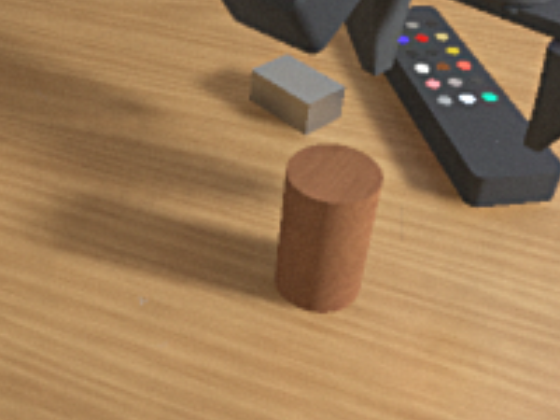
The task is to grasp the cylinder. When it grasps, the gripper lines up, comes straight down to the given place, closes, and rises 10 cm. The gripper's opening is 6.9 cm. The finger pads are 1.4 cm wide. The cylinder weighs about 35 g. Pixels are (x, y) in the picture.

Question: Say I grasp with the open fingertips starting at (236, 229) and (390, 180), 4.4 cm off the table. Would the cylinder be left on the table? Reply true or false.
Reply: false
